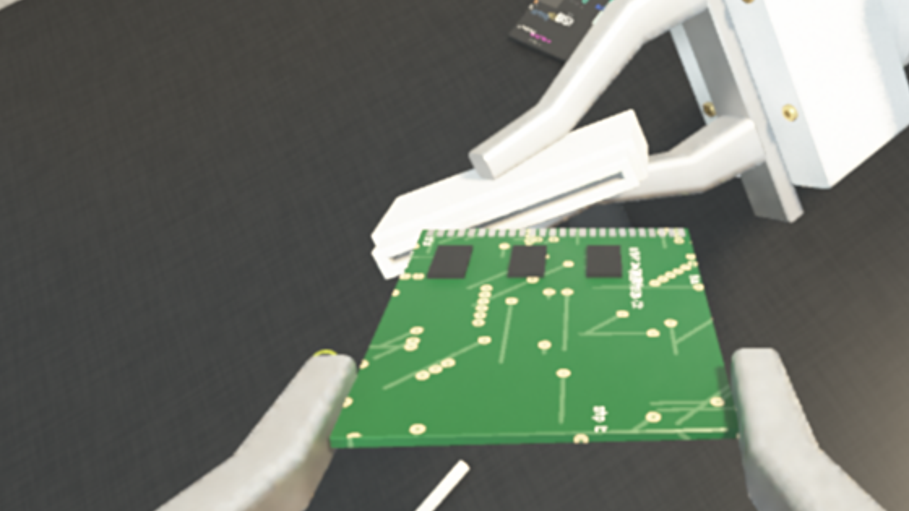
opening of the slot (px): [504, 220]
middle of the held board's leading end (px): [556, 231]
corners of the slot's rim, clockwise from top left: [388, 259], [619, 173], [622, 181], [392, 266]
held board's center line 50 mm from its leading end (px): [545, 370]
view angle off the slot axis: 26°
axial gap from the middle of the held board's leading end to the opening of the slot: 8.0 mm
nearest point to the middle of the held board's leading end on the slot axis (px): [498, 236]
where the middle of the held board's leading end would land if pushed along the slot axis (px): [560, 215]

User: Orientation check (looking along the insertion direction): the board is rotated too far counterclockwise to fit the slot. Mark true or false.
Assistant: False

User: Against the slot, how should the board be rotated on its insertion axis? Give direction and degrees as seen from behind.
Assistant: Anticlockwise 23°

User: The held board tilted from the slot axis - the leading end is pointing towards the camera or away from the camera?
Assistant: away

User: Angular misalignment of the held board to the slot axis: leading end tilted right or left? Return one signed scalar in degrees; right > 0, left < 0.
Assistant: -3

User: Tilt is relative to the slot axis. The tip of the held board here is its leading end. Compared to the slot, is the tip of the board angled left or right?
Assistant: Left.

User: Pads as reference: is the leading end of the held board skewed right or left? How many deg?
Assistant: left, 3°

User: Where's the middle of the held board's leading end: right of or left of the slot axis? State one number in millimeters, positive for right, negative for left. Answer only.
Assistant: 11.0

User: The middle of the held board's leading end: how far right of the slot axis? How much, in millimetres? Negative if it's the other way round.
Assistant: 11.0

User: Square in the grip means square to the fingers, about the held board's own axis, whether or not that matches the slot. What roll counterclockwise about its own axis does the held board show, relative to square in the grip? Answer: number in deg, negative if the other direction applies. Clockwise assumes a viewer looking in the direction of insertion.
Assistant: -2

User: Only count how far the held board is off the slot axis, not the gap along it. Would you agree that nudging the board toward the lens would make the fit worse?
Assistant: Yes

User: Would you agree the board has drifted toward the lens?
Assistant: Yes
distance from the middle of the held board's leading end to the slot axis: 11.8 mm
